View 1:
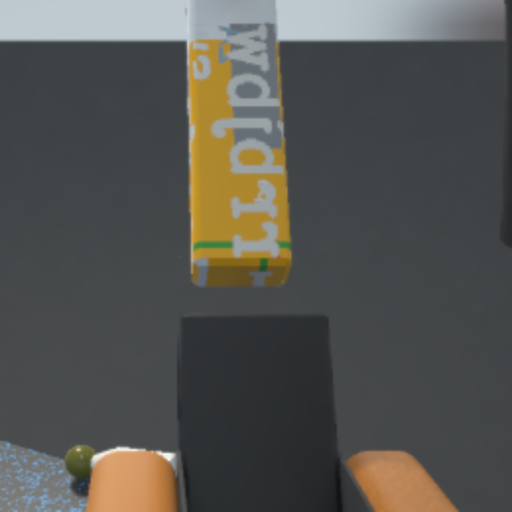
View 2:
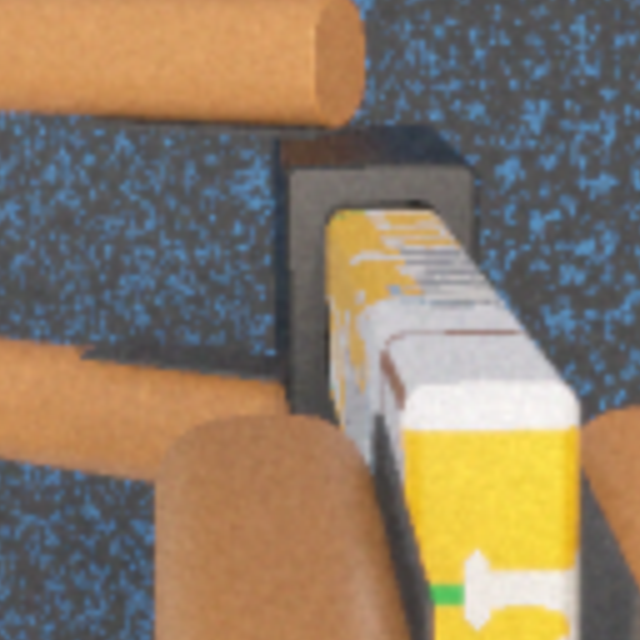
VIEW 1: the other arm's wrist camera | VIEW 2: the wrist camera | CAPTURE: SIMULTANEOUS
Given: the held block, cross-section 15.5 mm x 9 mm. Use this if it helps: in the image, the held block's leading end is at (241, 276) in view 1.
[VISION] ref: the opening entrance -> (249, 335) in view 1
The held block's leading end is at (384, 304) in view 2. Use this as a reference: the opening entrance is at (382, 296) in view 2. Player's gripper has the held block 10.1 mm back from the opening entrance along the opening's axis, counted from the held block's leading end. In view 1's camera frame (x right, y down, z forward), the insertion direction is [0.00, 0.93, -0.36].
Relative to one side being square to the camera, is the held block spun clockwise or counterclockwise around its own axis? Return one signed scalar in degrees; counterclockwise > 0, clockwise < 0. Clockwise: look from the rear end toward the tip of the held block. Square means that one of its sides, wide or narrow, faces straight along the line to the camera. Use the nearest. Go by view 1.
6

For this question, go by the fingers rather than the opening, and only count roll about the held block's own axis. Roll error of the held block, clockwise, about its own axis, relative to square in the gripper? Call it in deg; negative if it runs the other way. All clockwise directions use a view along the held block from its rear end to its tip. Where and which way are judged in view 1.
0

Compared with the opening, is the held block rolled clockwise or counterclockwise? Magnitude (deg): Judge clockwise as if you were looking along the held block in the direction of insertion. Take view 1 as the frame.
0 degrees

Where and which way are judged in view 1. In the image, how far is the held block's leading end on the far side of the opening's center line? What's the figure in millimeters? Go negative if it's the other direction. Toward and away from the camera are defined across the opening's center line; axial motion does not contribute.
-0.7

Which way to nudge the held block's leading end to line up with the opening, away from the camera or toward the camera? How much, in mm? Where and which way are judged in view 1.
away, 0.7 mm
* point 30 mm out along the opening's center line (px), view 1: (242, 172)
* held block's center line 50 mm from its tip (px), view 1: (231, 26)
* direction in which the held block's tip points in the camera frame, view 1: [0.00, 0.93, -0.36]
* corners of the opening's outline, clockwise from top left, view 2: (323, 202), (439, 200), (441, 390), (325, 392)
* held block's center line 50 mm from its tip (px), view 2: (450, 442)
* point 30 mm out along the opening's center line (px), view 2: (414, 365)
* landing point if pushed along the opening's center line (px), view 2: (375, 284)
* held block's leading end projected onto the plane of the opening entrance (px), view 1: (243, 333)
